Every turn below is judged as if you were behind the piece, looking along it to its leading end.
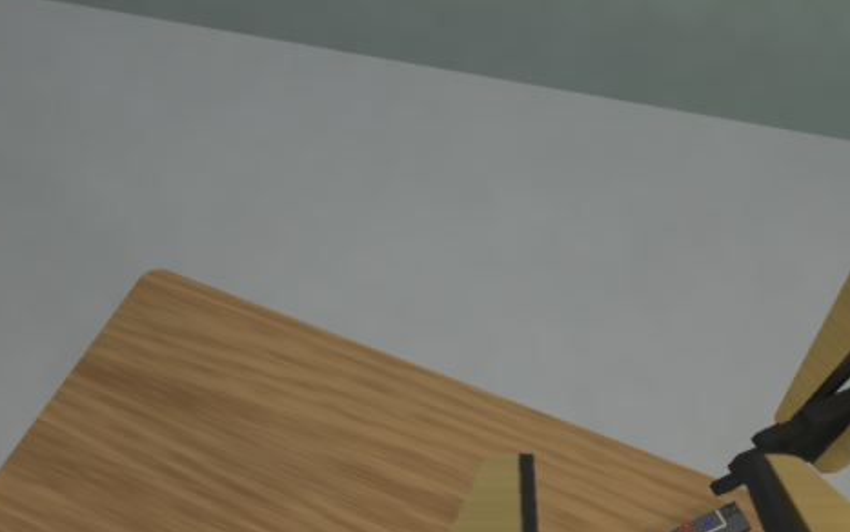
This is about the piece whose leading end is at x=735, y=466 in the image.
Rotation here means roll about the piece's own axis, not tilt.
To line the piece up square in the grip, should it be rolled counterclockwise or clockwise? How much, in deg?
Clockwise, 8.6 degrees
